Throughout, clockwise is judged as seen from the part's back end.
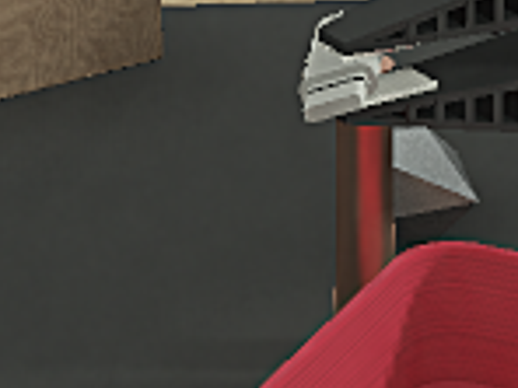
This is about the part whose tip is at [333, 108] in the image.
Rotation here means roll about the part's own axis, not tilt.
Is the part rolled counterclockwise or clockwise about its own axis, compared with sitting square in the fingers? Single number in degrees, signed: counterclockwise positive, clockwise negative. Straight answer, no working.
-19

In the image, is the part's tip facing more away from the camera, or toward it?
toward
